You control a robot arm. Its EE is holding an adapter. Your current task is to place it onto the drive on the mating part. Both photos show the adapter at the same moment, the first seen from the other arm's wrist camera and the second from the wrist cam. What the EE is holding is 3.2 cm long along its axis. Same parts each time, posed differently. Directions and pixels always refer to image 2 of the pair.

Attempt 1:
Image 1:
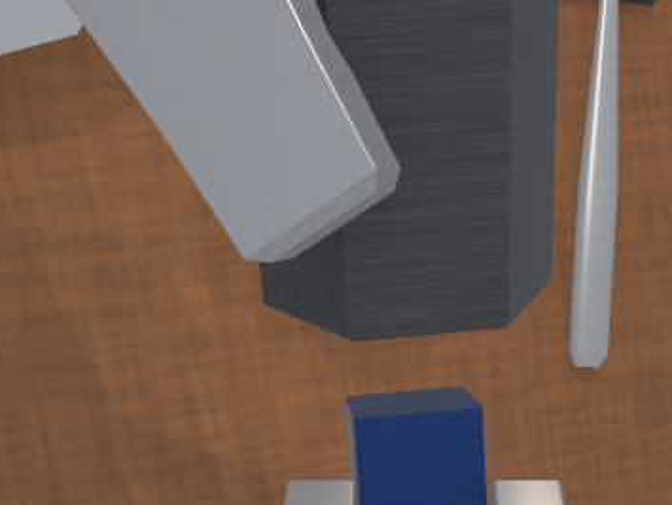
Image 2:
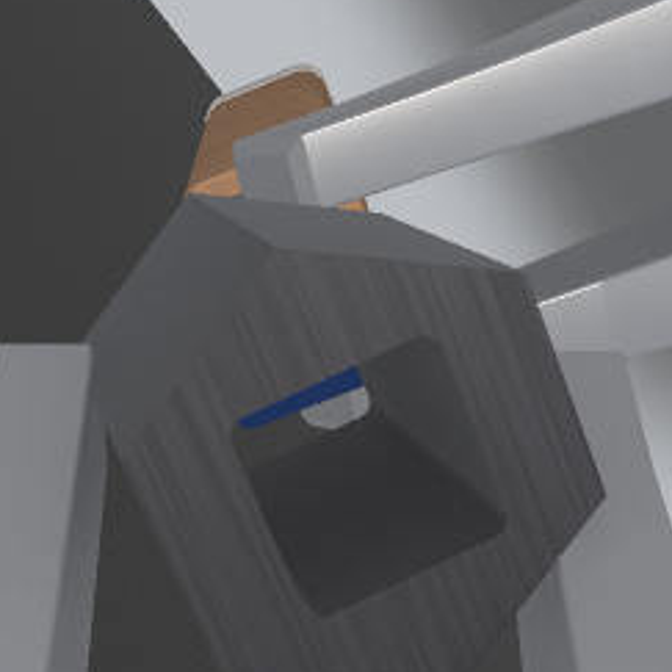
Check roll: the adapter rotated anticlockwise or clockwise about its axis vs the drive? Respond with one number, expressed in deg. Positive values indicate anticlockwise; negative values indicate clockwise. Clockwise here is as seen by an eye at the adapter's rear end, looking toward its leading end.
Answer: +1
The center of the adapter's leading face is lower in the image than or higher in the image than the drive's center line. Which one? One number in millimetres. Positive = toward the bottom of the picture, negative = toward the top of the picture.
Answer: -0.1
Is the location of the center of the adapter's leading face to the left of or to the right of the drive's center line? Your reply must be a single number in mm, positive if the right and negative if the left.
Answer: -1.6
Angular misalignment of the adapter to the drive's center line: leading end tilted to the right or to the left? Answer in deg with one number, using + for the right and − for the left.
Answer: -12
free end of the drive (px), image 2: (285, 335)

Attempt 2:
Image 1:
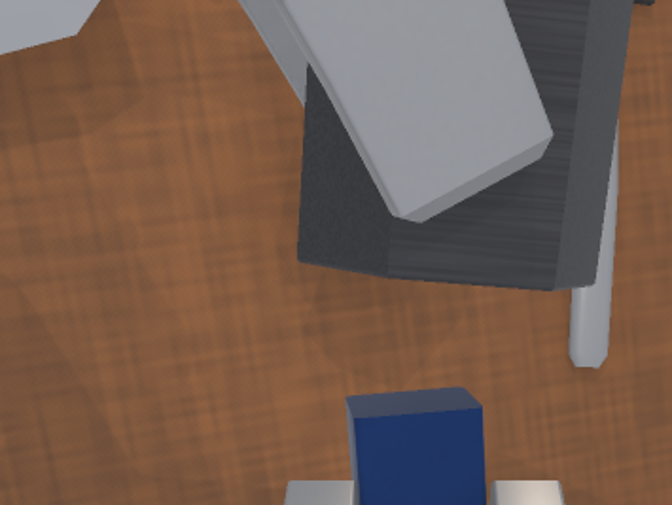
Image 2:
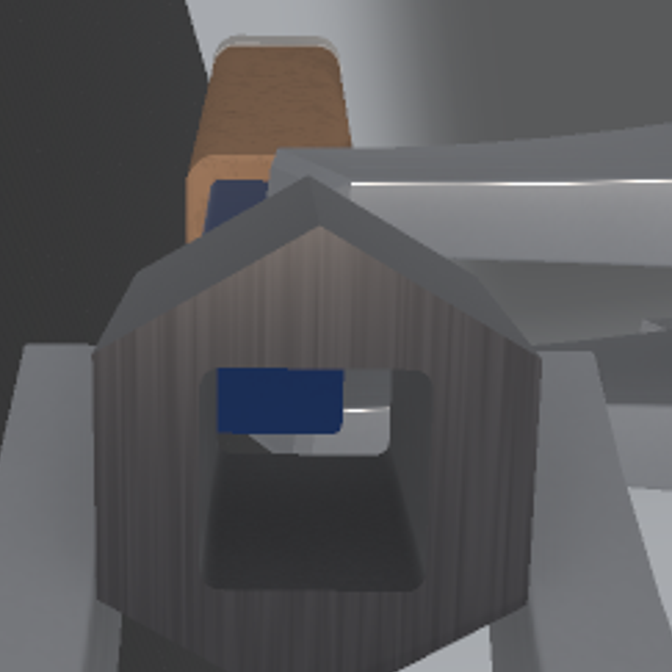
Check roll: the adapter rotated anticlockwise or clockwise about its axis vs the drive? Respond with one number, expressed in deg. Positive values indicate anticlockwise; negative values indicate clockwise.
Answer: 0
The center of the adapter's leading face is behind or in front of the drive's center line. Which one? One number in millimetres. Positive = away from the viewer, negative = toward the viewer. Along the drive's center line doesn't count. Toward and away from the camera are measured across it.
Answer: -4.0
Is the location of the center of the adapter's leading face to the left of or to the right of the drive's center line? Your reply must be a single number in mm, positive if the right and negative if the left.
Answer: +2.9
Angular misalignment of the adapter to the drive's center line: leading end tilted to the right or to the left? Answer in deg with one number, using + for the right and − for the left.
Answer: 0
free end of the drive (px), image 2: (267, 363)

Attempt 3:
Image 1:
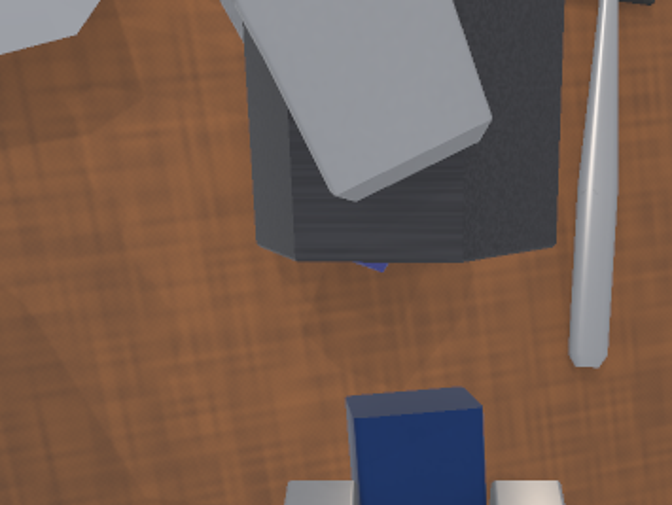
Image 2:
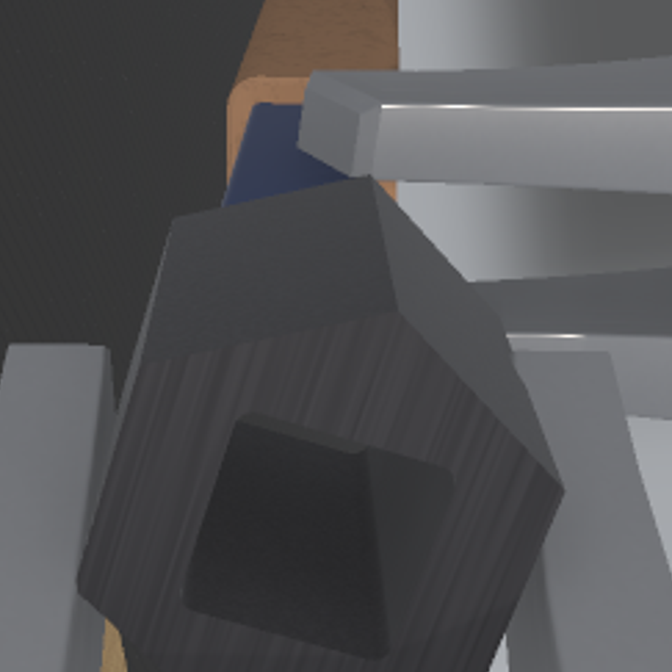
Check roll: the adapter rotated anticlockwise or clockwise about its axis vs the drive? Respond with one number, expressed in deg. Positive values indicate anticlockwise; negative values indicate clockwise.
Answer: -17
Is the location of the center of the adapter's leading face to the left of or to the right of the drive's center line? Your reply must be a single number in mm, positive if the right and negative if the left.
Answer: +1.9
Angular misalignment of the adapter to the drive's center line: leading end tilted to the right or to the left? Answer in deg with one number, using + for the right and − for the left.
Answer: -3
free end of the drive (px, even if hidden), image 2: (293, 286)

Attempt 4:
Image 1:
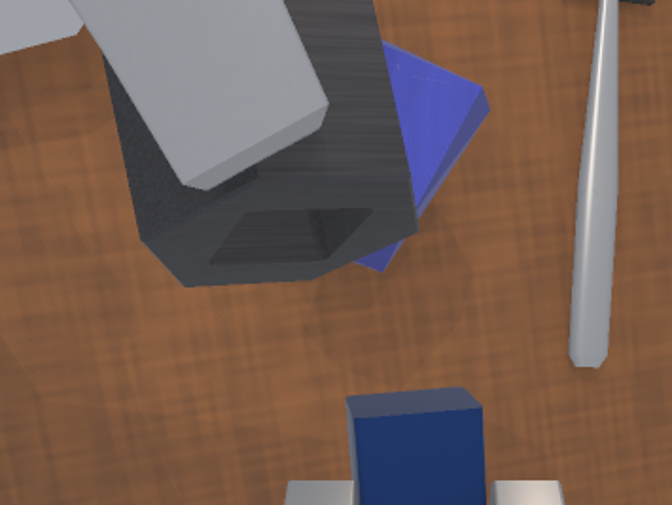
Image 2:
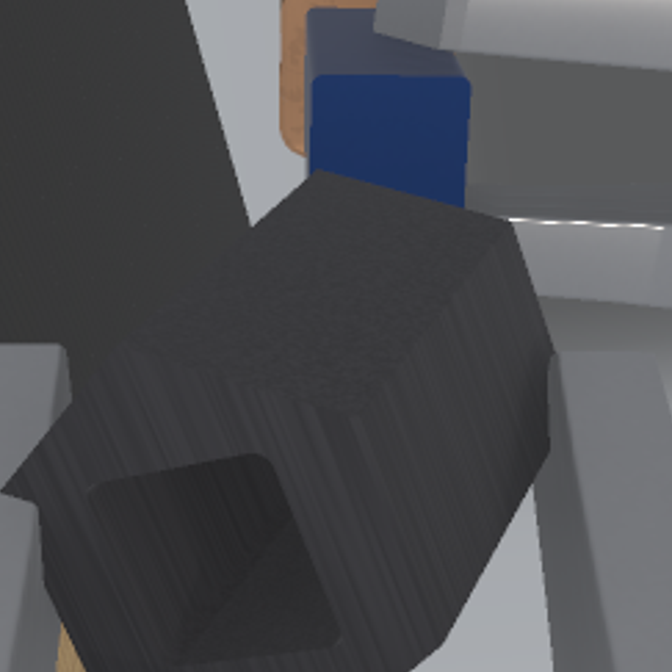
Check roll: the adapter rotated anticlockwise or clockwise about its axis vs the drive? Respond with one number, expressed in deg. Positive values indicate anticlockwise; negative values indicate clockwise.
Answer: +22
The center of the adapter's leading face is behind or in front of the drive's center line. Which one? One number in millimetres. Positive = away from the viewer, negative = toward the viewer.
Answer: +10.3
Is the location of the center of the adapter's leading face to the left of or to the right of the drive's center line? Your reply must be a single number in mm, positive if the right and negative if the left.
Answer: -3.1
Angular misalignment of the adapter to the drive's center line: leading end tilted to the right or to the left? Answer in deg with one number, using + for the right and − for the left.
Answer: +23
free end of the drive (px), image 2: (388, 155)

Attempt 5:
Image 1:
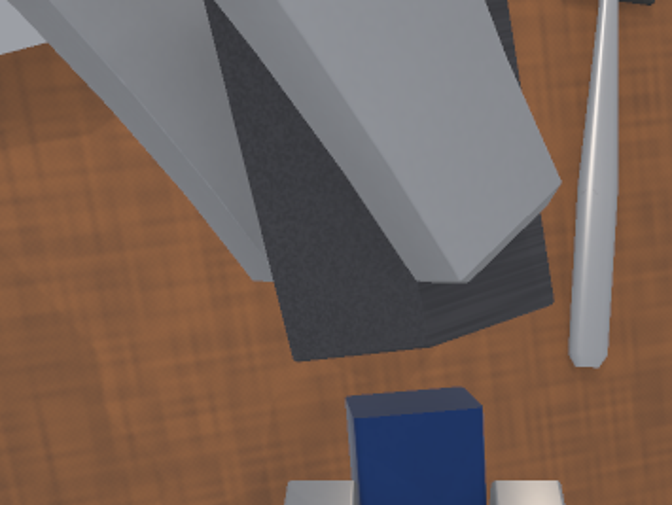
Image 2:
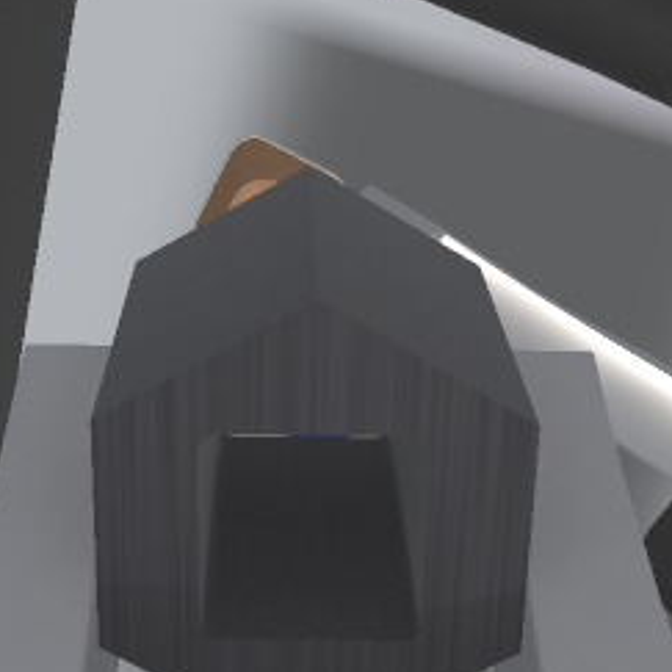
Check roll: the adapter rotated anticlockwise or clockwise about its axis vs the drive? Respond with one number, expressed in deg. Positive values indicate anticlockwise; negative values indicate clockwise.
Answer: +27
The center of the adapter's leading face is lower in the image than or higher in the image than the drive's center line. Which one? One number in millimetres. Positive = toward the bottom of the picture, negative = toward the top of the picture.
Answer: -1.5
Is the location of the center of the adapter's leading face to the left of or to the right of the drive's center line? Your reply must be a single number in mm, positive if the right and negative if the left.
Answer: -0.1
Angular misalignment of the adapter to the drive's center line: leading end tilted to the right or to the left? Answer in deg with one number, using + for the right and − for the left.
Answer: +2
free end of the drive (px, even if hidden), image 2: (302, 356)
